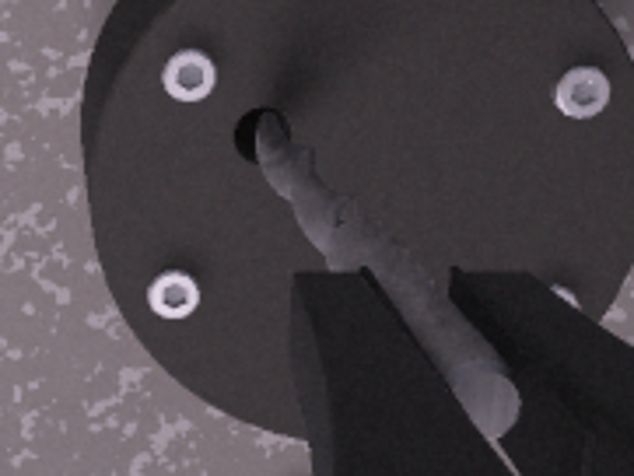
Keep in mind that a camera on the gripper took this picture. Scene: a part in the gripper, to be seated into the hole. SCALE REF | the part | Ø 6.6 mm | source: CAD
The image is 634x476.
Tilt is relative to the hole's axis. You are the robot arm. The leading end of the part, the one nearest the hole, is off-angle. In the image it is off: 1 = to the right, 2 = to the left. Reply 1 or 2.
2

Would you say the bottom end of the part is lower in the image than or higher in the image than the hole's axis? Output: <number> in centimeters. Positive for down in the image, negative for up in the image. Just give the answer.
-0.09

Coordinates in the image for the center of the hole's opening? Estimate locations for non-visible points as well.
(263, 135)

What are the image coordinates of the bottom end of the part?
(269, 136)

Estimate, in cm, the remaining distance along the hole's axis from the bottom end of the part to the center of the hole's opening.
0.34 cm

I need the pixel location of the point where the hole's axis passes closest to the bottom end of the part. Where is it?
(268, 143)

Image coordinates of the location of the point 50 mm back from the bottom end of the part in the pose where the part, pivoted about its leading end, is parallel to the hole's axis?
(383, 314)

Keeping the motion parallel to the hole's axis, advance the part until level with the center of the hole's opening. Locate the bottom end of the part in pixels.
(264, 128)
